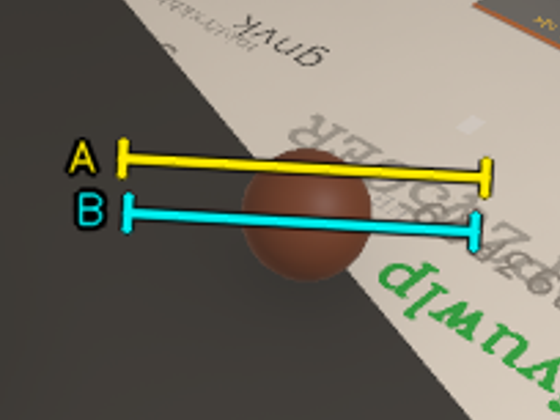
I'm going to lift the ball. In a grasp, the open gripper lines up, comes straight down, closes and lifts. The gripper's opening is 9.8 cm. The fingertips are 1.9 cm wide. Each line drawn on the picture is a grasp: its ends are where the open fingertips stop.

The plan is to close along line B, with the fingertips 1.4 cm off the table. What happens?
It's held firmly, and lifts cleanly.
